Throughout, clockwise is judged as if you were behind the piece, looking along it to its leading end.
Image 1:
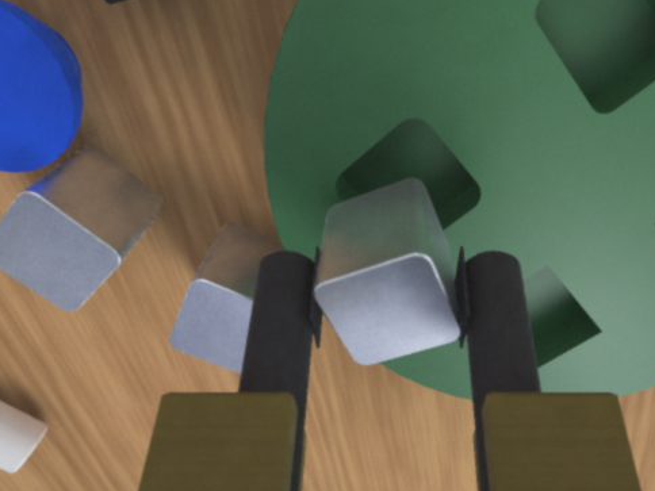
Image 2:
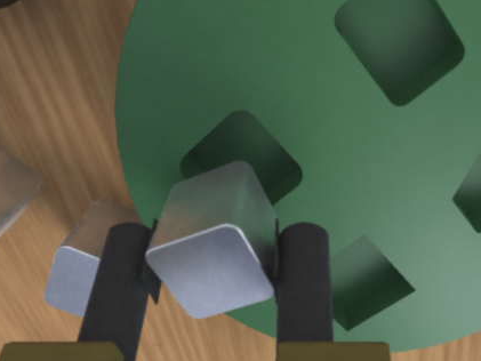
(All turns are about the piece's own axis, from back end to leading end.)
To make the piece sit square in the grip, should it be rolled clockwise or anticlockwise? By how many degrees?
22° clockwise
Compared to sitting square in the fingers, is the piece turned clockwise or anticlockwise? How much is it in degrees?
22° anticlockwise
